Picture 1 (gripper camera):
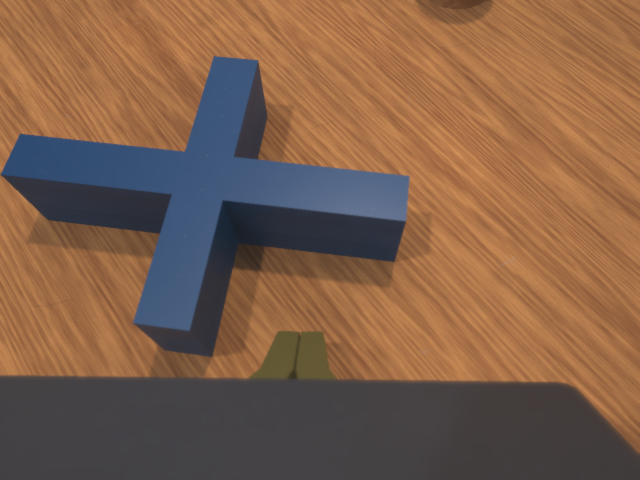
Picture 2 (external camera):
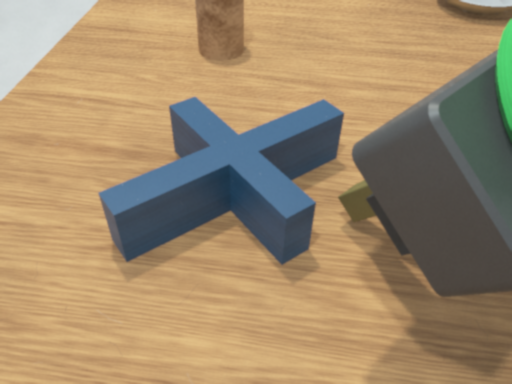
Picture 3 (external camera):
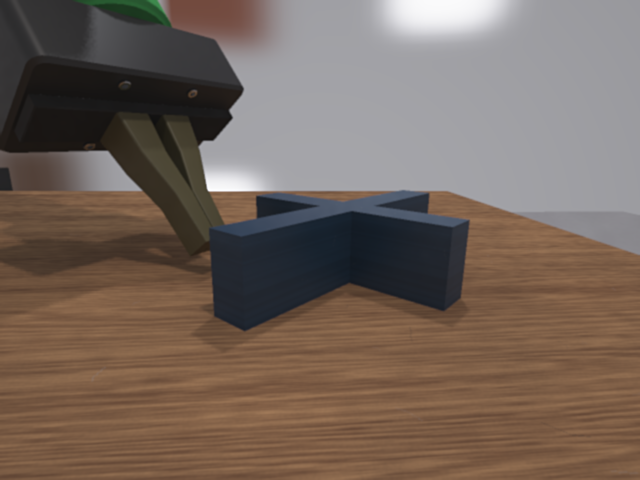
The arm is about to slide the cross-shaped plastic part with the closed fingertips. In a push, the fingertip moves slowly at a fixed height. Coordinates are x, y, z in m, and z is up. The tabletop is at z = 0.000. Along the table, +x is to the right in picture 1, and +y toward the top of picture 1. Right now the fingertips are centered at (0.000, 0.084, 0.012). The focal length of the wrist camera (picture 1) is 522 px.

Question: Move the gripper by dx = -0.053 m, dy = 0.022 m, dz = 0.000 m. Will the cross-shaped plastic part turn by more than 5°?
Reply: Yes
